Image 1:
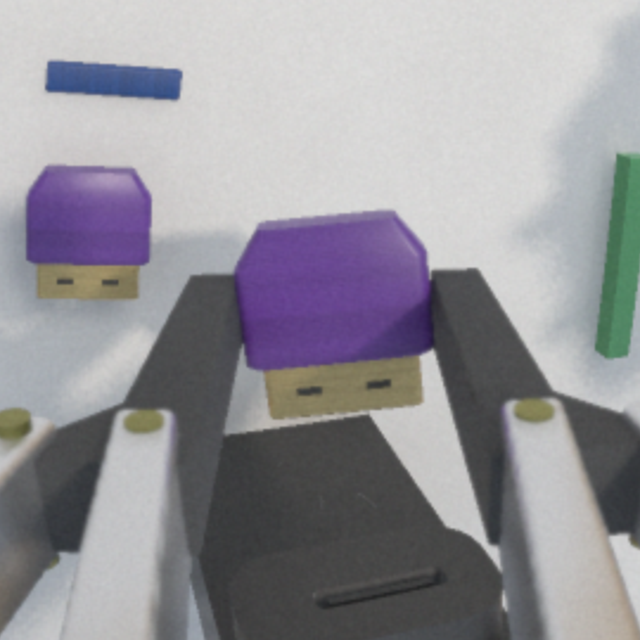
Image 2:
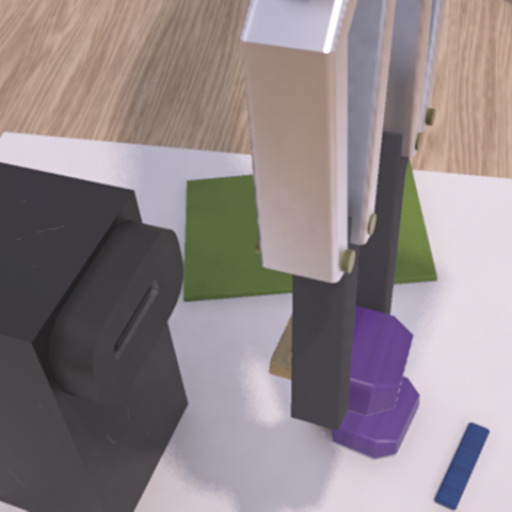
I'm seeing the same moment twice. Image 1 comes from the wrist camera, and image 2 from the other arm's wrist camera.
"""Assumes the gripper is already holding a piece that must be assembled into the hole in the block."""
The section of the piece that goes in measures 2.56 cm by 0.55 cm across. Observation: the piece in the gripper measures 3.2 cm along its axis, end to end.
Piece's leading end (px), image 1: (346, 407)
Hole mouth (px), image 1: (381, 587)
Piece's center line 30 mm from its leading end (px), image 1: (327, 231)
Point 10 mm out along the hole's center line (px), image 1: (380, 546)
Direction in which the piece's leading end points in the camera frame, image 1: [0.08, 0.98, 0.19]
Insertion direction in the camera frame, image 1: [-0.01, 0.96, 0.27]
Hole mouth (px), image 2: (137, 317)
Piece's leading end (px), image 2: (283, 337)
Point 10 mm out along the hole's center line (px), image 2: (169, 326)
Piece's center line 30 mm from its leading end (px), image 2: (396, 368)
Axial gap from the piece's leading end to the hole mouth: 40.4 mm
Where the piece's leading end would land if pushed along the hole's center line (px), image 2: (145, 301)
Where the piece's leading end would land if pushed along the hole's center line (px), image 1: (353, 594)
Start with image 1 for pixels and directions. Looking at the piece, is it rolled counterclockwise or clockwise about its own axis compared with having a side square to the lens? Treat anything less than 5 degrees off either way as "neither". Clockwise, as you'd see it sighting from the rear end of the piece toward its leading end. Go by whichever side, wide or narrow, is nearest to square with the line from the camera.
neither
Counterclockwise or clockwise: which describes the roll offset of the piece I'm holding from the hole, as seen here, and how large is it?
Clockwise, 15°.
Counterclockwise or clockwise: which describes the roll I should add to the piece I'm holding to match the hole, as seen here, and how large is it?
Counterclockwise, 15°.
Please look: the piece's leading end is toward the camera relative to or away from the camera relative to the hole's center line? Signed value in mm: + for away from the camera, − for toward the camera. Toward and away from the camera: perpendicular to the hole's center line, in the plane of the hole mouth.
-1.9
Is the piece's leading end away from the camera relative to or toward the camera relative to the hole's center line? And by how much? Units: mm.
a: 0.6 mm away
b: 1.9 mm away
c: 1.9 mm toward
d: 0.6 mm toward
c
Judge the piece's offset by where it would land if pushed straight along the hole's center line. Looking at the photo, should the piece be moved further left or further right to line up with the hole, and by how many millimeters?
Further right, 5.2 mm
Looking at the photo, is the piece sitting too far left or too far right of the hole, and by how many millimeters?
Too far left, 5.2 mm
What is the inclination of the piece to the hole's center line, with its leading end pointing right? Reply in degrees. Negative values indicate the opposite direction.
5
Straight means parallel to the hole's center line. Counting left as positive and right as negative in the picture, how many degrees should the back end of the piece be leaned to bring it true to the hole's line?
-5°
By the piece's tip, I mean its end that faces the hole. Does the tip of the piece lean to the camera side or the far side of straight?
It leans to the camera side, by 5°.
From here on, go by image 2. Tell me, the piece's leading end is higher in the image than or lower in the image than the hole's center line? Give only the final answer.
Higher
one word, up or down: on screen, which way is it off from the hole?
up
